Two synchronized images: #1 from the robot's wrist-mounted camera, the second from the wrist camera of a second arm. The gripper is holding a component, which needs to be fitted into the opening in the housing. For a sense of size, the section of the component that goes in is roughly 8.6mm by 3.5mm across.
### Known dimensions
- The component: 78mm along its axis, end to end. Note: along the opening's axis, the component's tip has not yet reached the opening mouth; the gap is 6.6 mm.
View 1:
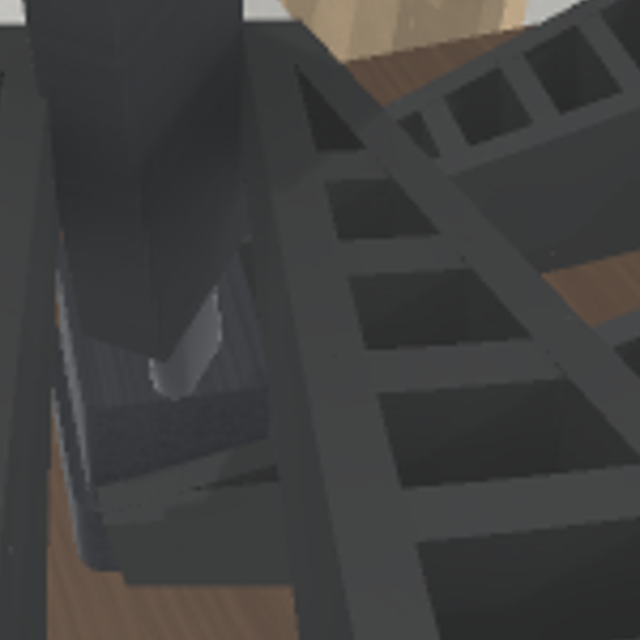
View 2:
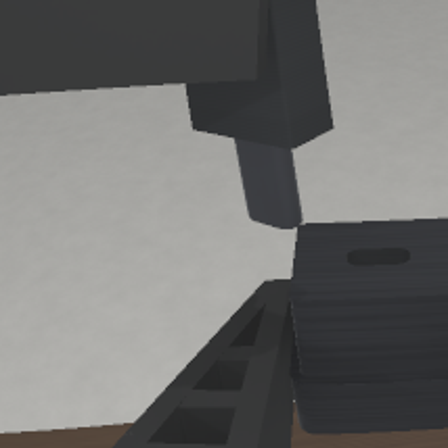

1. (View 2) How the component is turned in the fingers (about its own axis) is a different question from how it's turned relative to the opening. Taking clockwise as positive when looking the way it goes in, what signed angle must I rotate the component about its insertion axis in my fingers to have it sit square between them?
-29°

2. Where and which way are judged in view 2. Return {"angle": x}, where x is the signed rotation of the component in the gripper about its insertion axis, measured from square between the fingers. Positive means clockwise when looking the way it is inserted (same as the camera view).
{"angle": 29}

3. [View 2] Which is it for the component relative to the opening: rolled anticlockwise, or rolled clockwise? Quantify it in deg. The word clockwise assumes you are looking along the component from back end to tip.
Clockwise, 37 degrees

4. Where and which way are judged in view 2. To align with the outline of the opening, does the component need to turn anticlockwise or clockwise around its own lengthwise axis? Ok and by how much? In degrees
Anticlockwise, 37 degrees

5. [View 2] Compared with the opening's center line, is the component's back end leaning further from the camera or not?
Yes

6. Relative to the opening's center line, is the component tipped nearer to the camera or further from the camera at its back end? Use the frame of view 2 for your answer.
Further

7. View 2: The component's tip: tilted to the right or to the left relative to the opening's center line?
Right

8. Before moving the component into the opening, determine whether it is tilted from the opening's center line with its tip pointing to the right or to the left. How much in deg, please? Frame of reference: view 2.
Right, 3 degrees
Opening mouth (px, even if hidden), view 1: [160, 310]
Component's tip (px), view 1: [188, 362]
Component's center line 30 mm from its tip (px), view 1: [152, 108]
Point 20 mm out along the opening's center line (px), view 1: [159, 148]
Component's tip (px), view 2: [275, 219]
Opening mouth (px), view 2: [378, 256]
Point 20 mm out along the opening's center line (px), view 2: [372, 121]
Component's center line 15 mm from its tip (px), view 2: [257, 109]
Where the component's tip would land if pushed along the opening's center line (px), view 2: [281, 260]
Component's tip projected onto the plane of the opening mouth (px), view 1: [187, 411]
